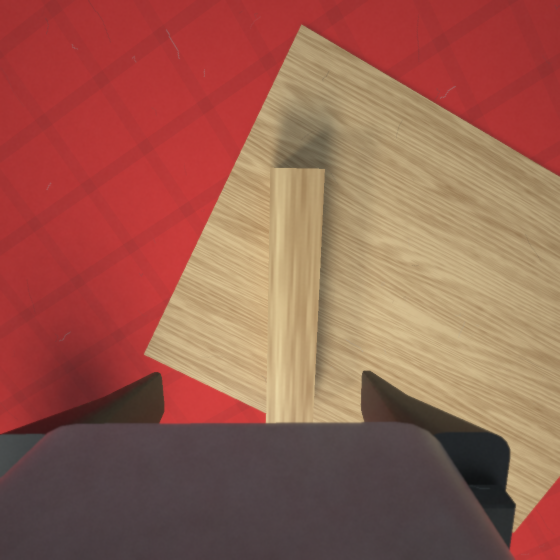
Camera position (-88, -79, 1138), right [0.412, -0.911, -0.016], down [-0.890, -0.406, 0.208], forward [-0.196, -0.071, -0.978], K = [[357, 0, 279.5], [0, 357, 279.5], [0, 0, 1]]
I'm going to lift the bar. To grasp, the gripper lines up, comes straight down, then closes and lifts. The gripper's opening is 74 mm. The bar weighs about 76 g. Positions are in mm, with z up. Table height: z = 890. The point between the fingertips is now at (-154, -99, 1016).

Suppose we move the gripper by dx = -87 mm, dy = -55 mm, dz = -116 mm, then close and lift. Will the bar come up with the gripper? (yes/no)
no
